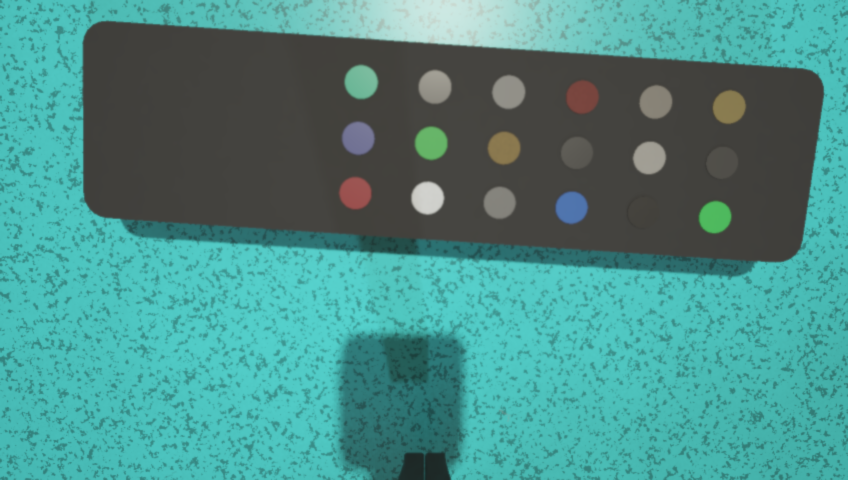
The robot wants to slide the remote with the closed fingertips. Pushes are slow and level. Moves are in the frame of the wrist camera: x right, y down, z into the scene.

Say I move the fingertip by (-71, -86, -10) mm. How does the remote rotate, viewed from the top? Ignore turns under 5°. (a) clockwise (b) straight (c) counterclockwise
a

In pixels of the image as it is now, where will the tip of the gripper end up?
(110, 117)
